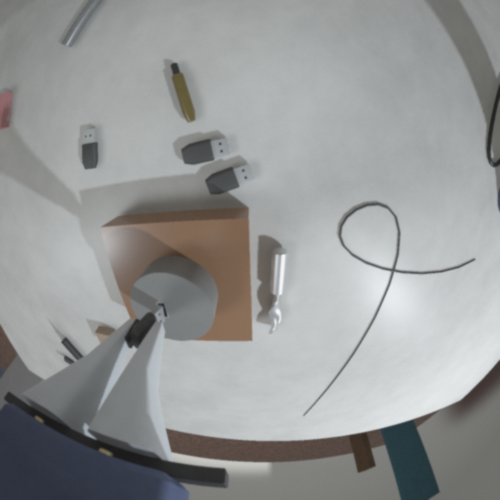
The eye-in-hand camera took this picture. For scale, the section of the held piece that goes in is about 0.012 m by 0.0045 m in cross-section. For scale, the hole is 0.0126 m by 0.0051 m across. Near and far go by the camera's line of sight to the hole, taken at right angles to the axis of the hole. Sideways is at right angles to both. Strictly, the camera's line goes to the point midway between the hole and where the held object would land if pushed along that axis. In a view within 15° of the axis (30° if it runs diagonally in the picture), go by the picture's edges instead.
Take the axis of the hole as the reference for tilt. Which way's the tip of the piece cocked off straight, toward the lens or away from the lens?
Away
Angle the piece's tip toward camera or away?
toward
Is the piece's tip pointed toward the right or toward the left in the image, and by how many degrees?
Toward the right, 11.7°
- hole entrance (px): [162, 310]
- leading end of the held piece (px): [161, 313]
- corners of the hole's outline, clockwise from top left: [157, 302], [163, 303], [168, 316], [161, 316]
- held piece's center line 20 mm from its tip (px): [146, 329]
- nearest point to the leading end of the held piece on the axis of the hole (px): [161, 313]
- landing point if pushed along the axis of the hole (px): [162, 309]
